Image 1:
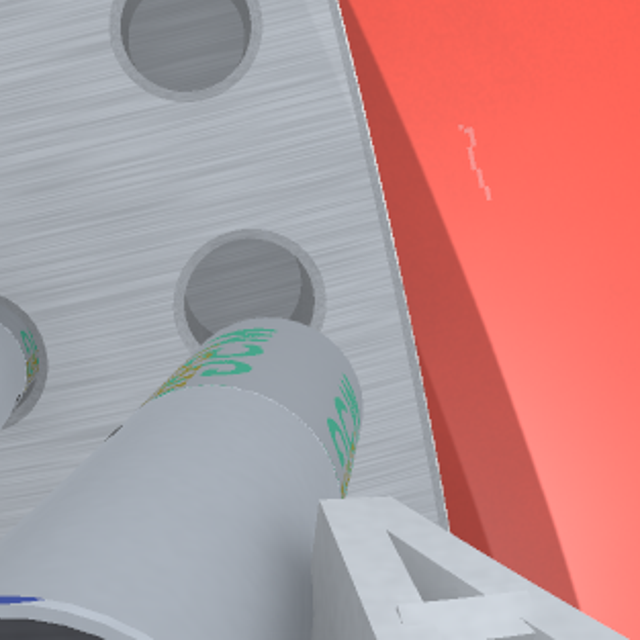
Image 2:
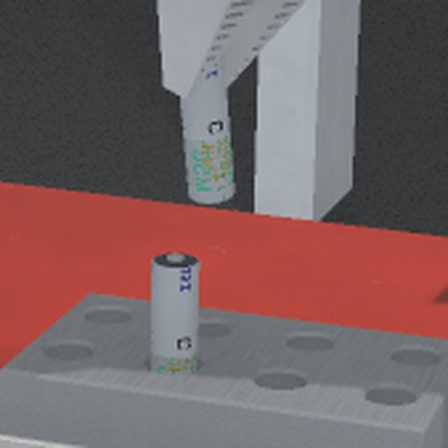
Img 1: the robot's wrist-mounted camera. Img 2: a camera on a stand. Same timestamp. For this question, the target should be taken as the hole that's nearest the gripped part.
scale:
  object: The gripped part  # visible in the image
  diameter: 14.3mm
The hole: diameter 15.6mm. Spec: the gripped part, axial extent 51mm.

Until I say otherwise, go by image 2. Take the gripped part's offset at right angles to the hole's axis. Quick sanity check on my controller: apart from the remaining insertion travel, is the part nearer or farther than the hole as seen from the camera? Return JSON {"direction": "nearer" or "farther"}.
{"direction": "nearer"}
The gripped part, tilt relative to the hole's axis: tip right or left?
right
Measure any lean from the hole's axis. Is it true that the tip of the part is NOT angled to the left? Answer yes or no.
yes
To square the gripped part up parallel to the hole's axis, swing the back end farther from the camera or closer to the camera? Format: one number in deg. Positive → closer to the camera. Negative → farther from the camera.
-10.9
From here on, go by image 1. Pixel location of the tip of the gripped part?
(269, 407)
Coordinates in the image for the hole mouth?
(250, 304)
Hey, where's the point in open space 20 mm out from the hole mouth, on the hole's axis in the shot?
(260, 337)
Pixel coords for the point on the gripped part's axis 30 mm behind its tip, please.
(181, 562)
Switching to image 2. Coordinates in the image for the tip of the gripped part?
(211, 193)
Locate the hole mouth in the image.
(208, 327)
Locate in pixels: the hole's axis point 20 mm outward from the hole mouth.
(209, 267)
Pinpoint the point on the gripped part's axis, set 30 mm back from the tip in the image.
(204, 106)
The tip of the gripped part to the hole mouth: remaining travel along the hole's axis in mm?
44.6 mm
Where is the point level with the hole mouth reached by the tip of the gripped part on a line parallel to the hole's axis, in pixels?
(208, 328)
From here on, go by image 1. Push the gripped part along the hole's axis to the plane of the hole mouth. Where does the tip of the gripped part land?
(242, 309)
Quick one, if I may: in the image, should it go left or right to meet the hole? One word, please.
right
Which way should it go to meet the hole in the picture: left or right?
Right
